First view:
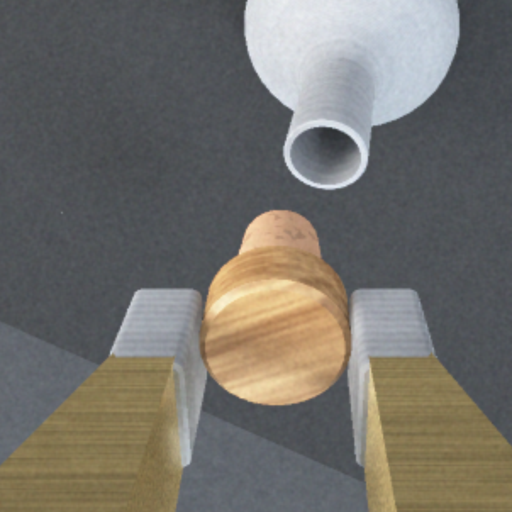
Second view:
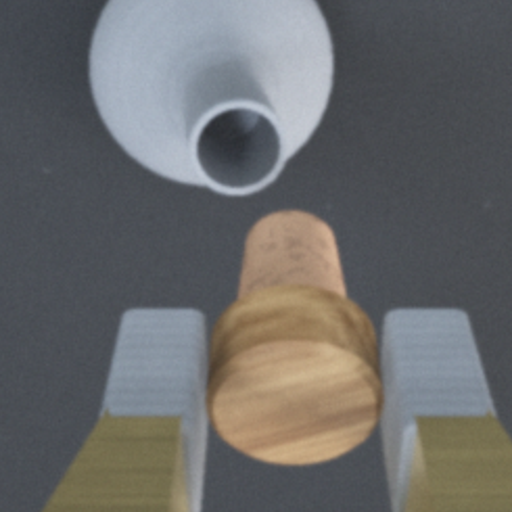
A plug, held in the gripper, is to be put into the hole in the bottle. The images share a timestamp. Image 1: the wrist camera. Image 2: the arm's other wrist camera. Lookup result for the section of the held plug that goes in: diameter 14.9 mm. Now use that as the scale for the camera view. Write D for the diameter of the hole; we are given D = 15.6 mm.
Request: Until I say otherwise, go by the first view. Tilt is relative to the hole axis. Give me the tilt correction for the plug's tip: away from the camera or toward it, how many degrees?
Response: Toward the camera, 15°
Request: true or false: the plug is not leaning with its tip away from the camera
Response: false
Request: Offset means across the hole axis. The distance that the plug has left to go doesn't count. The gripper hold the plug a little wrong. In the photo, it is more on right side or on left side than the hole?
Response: Left side
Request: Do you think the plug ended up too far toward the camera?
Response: Yes
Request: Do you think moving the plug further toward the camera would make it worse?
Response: Yes
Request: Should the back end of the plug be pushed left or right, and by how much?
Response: Left, 6°
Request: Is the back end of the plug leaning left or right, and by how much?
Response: Right, 6°
